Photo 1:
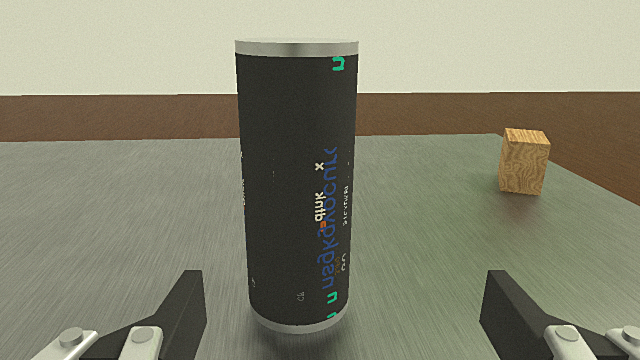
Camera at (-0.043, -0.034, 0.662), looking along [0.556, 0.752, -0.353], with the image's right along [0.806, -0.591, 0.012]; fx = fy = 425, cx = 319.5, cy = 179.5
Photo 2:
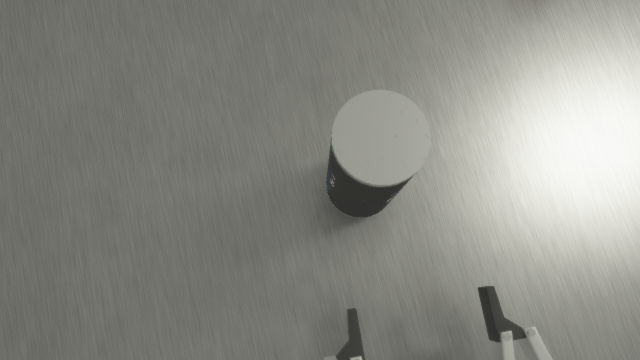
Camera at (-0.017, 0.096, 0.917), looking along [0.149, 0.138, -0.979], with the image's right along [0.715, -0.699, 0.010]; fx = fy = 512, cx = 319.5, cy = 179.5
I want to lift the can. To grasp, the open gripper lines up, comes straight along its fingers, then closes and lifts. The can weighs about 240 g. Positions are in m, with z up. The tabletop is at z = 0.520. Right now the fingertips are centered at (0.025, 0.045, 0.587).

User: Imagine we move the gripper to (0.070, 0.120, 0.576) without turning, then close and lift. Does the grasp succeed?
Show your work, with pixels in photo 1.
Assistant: Open fingertips: (234, 206) and (399, 206)
Their height above the table: 0.056 m
Way in: clear.
The fingers overlap it by 0.025 m from their tips.
Width at the pads: 0.052 m
Once gripped, the pads press on it about 5° from head-on.
Weight: about 240 g
Center of mass: (298, 184)
The pads can hold that.
Answer: Yes.

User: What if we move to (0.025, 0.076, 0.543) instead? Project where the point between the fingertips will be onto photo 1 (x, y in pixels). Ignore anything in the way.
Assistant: (289, 351)

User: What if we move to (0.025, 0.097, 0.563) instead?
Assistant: (261, 281)

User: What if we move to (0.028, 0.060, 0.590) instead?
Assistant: (322, 264)
